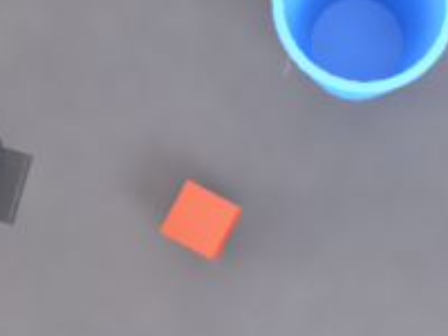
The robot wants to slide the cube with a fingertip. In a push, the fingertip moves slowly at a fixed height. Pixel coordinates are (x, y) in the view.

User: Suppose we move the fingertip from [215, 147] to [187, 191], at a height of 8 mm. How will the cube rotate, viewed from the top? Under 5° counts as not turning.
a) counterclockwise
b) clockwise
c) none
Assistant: a
